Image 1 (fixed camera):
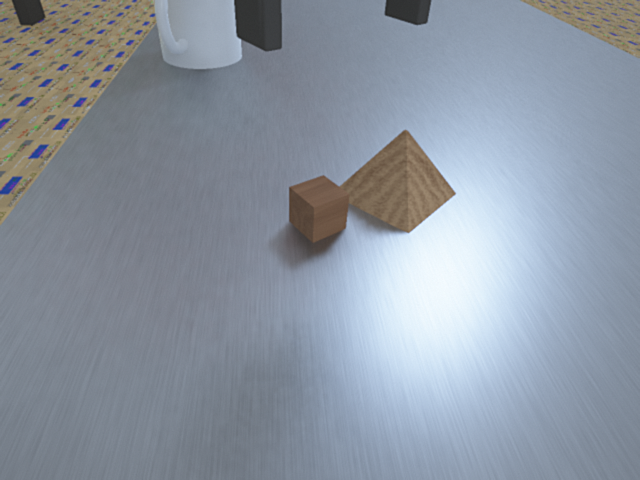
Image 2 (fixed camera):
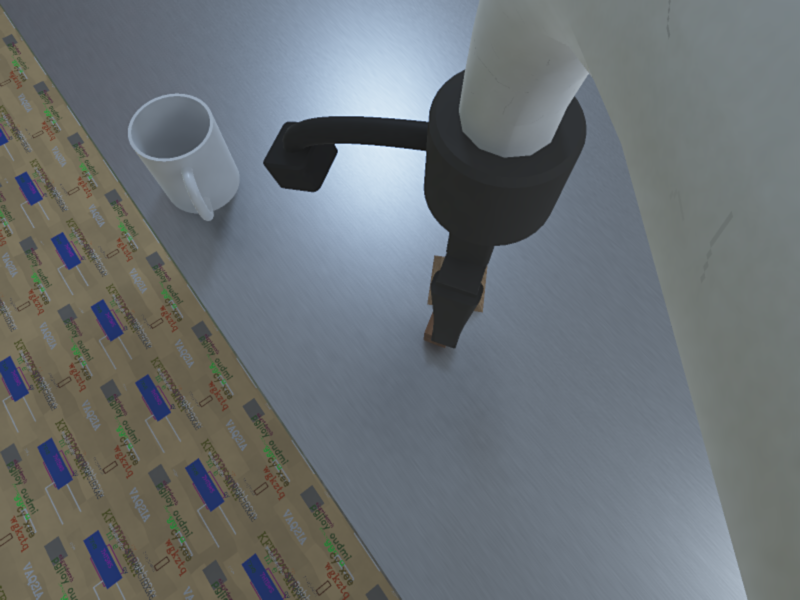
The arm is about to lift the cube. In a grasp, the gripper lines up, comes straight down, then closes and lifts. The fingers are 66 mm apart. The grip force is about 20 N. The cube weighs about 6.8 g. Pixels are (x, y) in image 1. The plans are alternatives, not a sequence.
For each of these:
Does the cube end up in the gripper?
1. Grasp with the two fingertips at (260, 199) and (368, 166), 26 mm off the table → No
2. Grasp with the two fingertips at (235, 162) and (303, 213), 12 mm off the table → No
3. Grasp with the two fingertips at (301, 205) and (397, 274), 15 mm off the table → No
